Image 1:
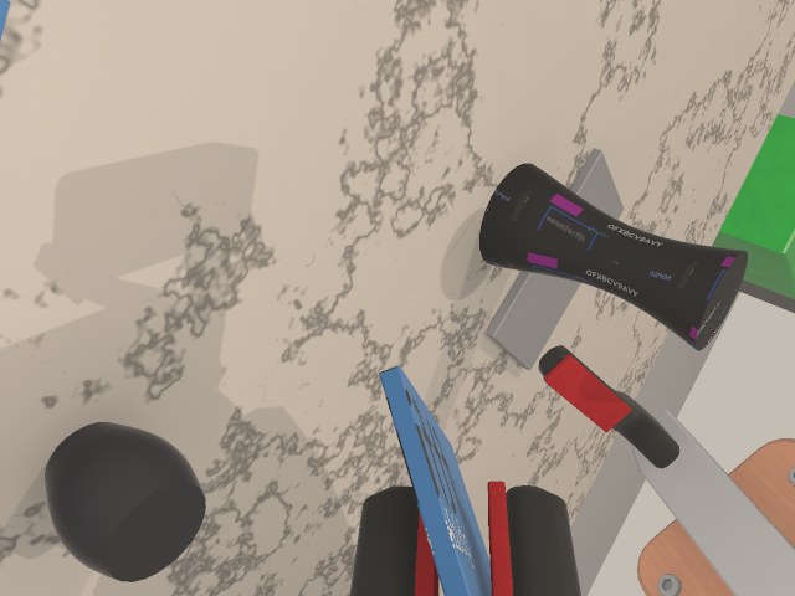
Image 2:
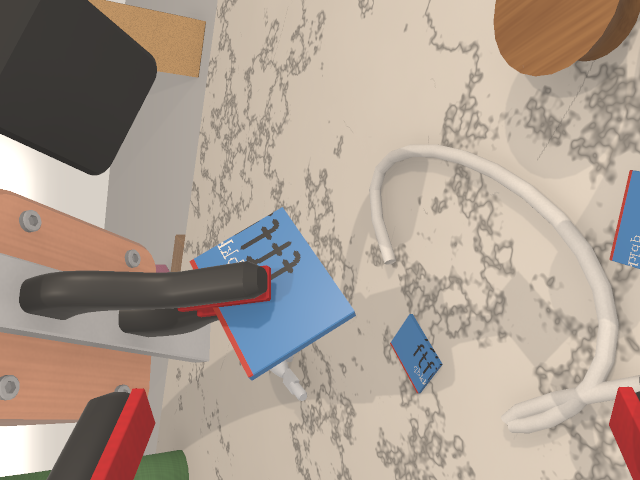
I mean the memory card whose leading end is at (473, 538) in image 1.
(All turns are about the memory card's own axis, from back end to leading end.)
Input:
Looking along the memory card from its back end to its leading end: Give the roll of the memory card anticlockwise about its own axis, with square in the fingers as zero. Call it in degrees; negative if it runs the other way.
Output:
+17.5
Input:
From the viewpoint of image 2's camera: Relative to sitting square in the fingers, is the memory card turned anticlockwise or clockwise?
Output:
clockwise
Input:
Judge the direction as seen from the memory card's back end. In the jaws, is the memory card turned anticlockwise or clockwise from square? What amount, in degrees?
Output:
17.5 degrees anticlockwise
